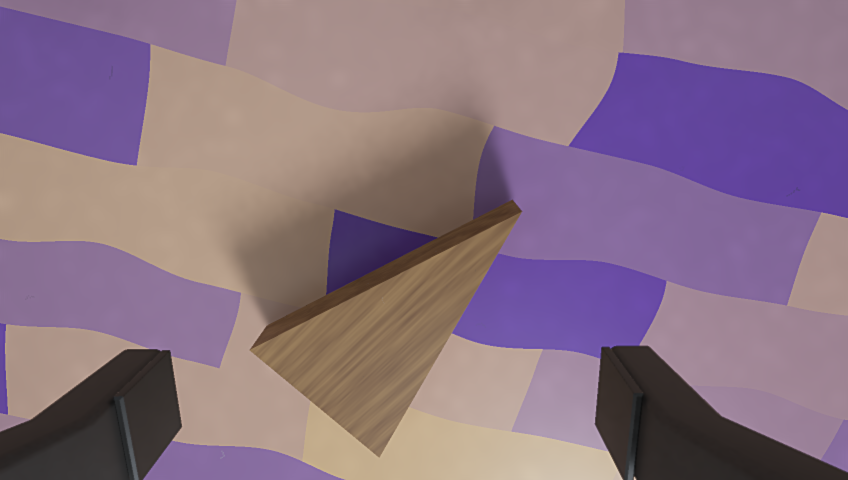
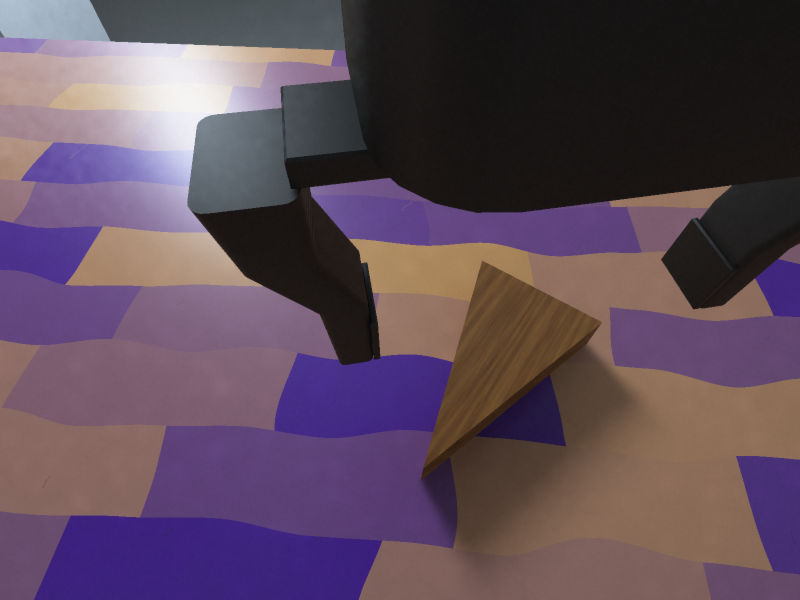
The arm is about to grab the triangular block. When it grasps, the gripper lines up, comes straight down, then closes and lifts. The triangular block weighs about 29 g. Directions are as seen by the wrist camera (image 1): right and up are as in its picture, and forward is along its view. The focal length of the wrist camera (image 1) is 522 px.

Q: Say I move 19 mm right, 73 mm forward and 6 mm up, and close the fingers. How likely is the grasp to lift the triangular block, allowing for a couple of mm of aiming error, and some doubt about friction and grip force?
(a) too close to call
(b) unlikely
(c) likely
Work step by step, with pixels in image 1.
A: Open fingertips: (323, 316) and (583, 314)
Their height above the table: -7 mm
Way in: a finger hits the triangular block at (304, 375).
Answer: b

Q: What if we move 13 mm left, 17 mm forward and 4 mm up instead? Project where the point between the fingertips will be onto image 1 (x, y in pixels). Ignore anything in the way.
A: (341, 353)
